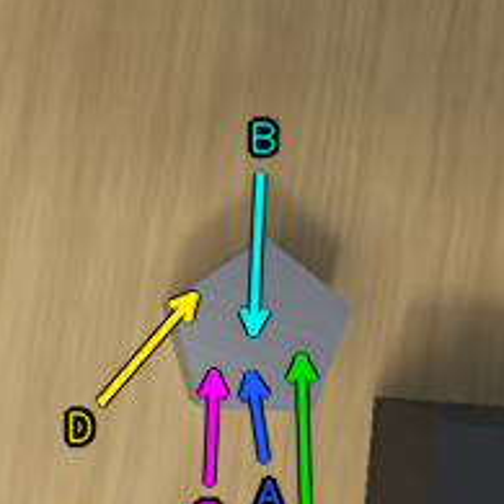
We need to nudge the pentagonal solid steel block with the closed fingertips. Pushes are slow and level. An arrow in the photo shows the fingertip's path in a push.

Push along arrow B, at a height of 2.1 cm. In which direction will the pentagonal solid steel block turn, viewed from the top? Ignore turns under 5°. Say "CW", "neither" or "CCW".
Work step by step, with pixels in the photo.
The push goes from [260, 175] to [253, 332].
In the photo, it goes mostly down.
The center of mass is at [249, 333].
The push's line passes through the center of mass.
Pushing down, through the center of mass, slides it with almost no turn.
Answer: neither
